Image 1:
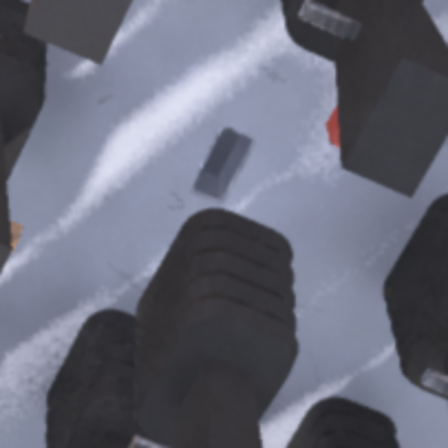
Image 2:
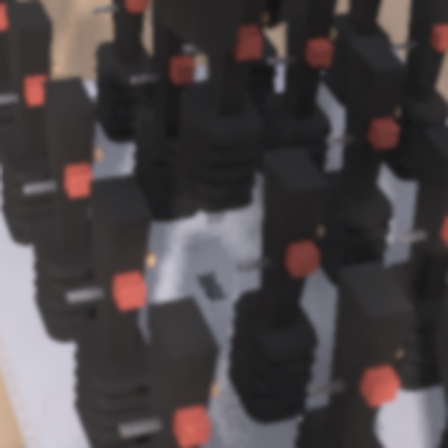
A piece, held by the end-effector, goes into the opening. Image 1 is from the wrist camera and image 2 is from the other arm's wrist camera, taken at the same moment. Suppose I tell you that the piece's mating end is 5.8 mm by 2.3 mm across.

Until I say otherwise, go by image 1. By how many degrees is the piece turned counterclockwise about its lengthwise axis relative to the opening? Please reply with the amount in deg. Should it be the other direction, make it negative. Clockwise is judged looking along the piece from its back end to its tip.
-0.7
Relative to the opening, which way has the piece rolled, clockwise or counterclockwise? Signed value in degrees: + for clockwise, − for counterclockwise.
0.7
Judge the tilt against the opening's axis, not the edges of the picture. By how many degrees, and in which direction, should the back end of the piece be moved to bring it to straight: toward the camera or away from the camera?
4.4°, toward the camera
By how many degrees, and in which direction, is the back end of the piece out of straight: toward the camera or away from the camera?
4.4°, away from the camera
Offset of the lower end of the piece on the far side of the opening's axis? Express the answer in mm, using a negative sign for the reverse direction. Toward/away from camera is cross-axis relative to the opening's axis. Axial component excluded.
-0.5
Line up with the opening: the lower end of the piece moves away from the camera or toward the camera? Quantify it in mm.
away, 0.5 mm
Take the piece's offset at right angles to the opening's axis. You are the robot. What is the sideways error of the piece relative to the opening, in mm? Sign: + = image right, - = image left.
-1.5 mm
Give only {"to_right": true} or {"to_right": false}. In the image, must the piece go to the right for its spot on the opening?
{"to_right": true}
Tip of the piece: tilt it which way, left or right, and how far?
3.0° to the left
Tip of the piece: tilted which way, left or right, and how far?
3.0° to the right
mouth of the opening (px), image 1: (222, 165)
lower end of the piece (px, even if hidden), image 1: (213, 246)
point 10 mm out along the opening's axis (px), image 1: (229, 219)
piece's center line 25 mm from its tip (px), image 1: (215, 440)
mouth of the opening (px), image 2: (211, 285)
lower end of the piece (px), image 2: (210, 209)
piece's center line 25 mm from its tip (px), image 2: (227, 69)
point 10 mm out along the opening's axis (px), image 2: (216, 234)
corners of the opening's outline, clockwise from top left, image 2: (196, 274), (213, 271), (227, 297), (210, 300)
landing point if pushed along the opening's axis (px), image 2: (203, 288)
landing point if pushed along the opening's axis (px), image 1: (204, 162)
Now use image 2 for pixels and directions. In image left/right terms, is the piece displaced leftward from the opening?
Yes
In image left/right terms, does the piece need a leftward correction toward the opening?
No
